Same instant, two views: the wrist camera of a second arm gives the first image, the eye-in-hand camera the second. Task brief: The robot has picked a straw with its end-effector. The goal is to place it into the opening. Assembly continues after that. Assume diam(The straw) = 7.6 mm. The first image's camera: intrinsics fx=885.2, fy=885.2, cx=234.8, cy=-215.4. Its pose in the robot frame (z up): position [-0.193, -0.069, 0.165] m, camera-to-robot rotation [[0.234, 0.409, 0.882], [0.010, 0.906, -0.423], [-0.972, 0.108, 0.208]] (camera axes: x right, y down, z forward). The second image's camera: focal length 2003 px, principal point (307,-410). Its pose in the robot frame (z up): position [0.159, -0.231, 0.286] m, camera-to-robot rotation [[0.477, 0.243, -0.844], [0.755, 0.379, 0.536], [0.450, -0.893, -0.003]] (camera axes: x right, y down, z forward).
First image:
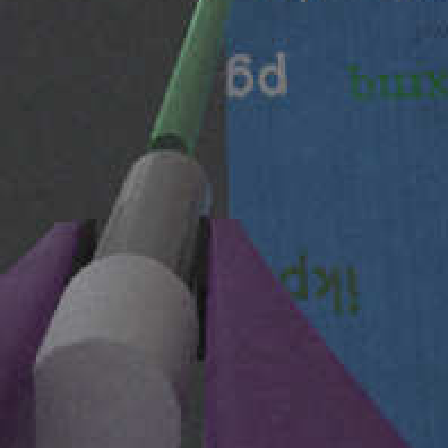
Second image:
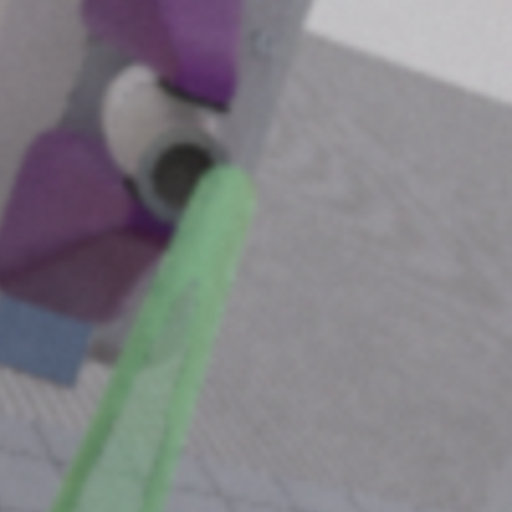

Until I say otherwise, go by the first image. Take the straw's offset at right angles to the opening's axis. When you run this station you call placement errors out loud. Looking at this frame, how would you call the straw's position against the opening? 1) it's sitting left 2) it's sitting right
1
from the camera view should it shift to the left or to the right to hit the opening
to the right
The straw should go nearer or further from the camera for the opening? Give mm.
Nearer, 2.9 mm.
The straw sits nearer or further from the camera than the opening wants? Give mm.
Further, 2.9 mm.
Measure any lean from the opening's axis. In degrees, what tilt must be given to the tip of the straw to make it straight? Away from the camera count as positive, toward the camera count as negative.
-12°
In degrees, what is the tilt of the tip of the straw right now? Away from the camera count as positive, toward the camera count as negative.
+12°
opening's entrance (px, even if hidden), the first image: (167,193)
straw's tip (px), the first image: (169,151)
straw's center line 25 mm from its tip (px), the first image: (193,73)
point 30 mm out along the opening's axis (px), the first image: (191,115)
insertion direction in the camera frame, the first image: [-0.06, 0.01, -1.00]
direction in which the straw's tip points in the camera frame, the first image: [-0.11, 0.21, -0.97]
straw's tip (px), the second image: (225,196)
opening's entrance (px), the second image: (184,175)
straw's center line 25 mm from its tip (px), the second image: (208,242)
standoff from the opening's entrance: 20.2 mm
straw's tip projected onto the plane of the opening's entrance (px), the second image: (206,163)
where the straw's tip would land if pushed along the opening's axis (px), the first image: (150,209)
